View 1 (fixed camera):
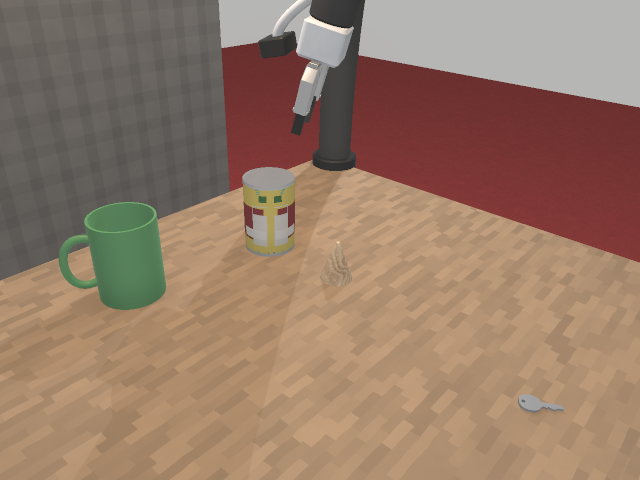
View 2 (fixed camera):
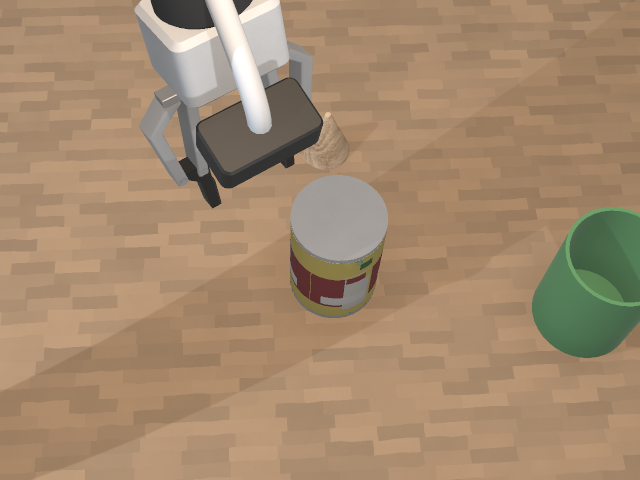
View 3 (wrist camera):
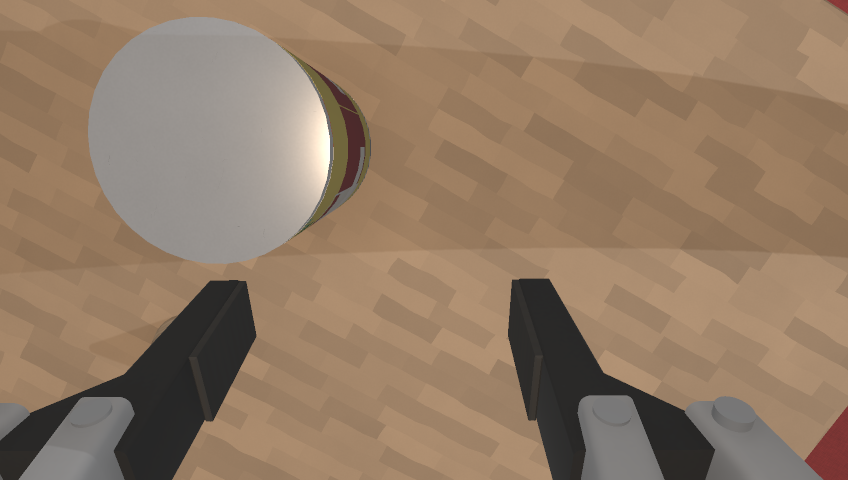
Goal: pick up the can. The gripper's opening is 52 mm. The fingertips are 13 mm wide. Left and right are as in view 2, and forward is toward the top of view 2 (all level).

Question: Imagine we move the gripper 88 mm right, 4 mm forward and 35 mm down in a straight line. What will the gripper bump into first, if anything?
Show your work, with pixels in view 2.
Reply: Path of the gripper's tip: (249, 180) to (371, 202)
Height above the table: 168 mm to 132 mm
Nothing is in the way.
Answer: Nothing
